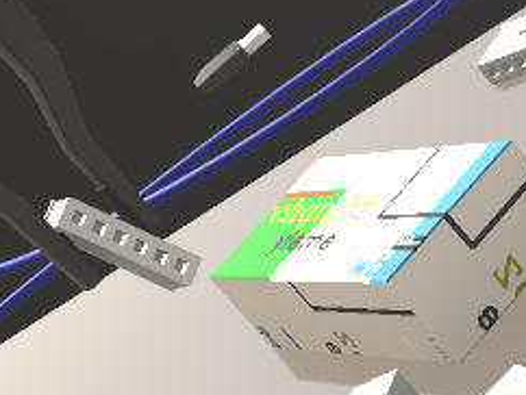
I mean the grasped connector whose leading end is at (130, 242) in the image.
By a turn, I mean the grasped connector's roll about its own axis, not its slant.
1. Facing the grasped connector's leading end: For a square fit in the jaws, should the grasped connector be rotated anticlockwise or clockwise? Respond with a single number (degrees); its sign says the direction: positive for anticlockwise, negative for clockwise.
-21

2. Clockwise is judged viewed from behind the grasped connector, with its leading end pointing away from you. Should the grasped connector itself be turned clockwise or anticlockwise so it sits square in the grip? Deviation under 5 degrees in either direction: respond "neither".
anticlockwise

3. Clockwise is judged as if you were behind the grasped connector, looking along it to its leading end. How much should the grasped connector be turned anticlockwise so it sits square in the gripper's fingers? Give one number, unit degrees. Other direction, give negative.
+21

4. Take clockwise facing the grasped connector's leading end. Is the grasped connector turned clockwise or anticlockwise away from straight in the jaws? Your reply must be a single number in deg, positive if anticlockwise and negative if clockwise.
+21
